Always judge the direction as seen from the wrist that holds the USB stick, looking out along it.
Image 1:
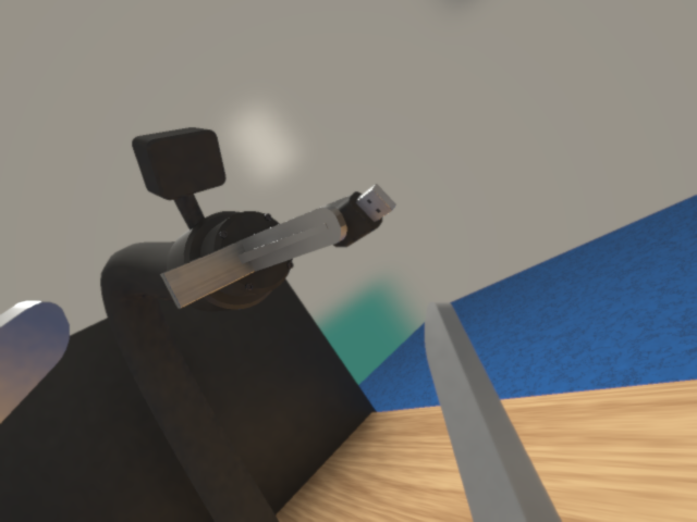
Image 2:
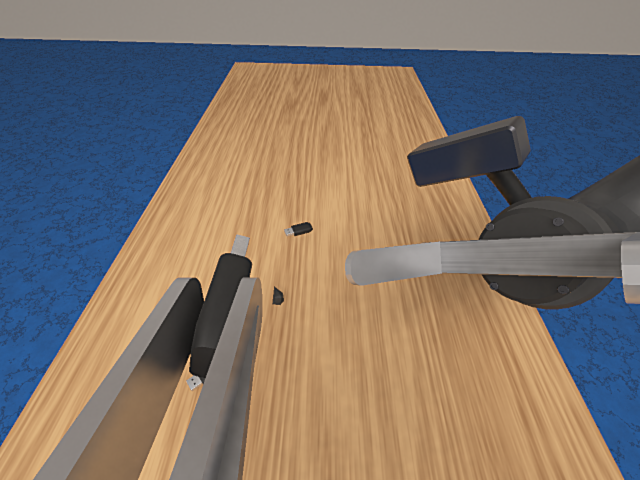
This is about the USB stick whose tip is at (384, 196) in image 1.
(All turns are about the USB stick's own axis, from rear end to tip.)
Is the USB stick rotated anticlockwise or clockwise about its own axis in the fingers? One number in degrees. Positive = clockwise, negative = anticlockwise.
20

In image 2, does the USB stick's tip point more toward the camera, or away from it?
Away
